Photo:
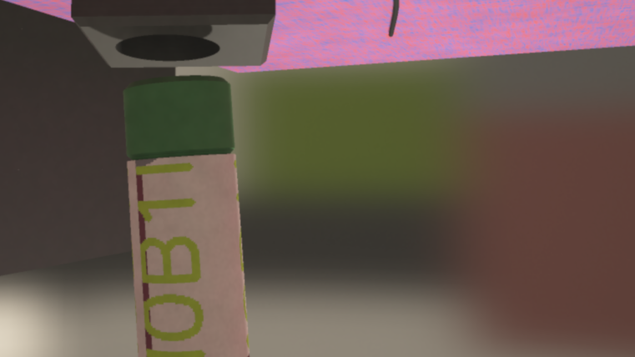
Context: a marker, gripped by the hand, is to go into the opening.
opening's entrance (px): (168, 48)
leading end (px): (176, 82)
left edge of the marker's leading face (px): (129, 85)
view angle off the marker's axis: 82 deg
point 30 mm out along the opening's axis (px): (167, 221)
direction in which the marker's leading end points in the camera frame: [-0.07, -0.99, 0.09]
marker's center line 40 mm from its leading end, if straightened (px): (176, 331)
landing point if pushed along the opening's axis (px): (176, 40)
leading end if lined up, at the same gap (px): (167, 88)

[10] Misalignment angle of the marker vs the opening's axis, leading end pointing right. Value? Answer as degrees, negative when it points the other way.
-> -4

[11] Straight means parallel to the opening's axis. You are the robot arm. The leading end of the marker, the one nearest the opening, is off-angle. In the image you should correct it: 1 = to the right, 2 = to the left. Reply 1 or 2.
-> 1

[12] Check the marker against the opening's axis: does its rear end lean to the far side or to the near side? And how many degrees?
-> far side, 4 deg

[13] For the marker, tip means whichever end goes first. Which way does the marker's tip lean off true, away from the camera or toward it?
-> Toward

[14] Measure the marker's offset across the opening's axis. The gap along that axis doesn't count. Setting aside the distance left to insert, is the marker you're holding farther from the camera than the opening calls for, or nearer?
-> Nearer
